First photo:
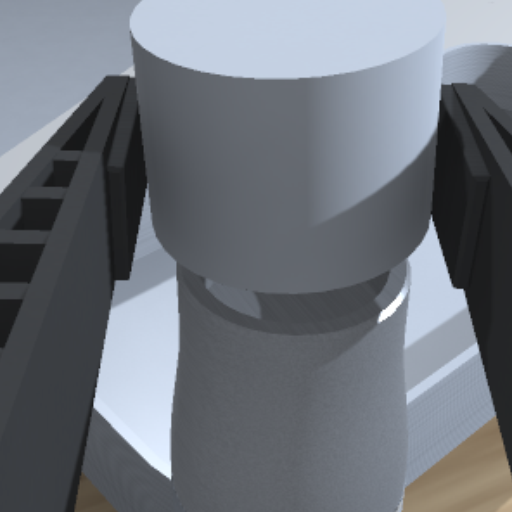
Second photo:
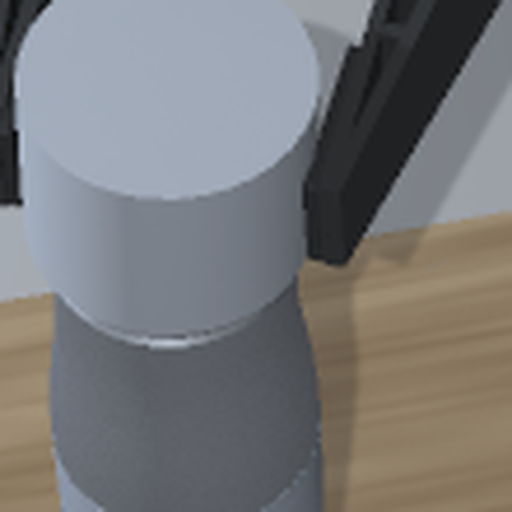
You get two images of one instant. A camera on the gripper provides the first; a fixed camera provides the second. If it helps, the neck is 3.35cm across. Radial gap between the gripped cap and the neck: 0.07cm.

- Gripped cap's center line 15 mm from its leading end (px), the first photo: (288, 113)
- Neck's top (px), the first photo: (293, 260)
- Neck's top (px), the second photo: (171, 243)
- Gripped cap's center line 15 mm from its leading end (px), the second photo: (168, 148)
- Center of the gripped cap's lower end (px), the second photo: (169, 218)
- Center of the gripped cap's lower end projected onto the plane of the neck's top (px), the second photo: (172, 253)
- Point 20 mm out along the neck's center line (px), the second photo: (164, 150)
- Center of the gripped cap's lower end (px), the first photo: (289, 208)
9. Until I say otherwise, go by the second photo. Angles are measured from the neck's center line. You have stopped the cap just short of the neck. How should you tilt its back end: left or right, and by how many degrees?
Left, 2°
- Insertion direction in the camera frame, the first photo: [0.01, 0.85, 0.52]
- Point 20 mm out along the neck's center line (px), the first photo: (296, 138)
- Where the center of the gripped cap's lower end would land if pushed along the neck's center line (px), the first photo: (288, 253)
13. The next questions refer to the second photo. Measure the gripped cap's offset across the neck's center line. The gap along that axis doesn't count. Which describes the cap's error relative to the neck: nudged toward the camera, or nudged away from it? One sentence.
It's nudged toward the camera.
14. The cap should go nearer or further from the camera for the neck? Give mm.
Further, 1.8 mm.
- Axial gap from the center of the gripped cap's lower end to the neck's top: 7.9 mm
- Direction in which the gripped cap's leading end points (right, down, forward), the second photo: [-0.01, 0.54, 0.84]
